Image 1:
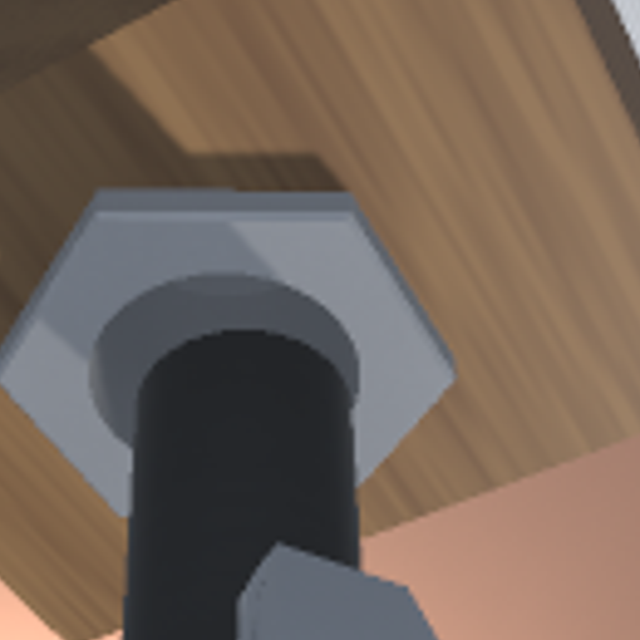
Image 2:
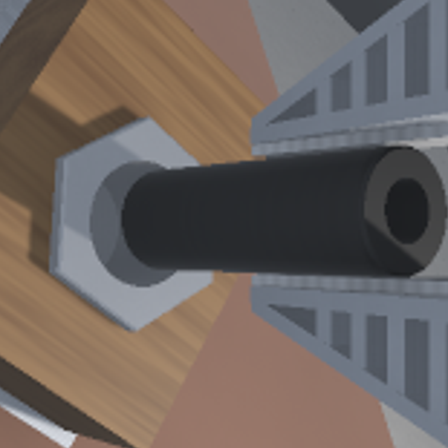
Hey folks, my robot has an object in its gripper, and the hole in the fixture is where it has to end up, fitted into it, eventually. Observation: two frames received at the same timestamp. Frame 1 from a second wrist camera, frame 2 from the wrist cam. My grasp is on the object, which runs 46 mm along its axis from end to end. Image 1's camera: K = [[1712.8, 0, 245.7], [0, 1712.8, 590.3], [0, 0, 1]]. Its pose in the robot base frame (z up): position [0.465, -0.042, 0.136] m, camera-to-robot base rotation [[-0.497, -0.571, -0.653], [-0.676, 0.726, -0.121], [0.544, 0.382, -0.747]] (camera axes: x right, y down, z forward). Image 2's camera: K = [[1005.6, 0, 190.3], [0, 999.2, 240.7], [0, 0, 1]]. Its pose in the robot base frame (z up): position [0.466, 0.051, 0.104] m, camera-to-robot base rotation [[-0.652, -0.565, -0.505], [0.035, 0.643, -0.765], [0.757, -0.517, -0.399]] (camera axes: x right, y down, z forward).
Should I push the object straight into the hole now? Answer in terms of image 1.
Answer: Yes. It's lined up and straight, so push it straight in.
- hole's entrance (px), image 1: [224, 381]
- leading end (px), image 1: [243, 413]
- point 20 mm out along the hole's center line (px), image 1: [221, 596]
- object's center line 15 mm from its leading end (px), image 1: [244, 575]
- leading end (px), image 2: [163, 220]
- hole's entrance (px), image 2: [143, 223]
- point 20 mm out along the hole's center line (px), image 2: [230, 221]
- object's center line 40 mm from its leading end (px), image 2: [366, 212]
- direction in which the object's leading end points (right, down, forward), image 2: [-0.61, 0.01, 0.79]
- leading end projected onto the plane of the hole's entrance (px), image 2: [150, 220]
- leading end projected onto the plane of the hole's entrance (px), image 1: [243, 382]
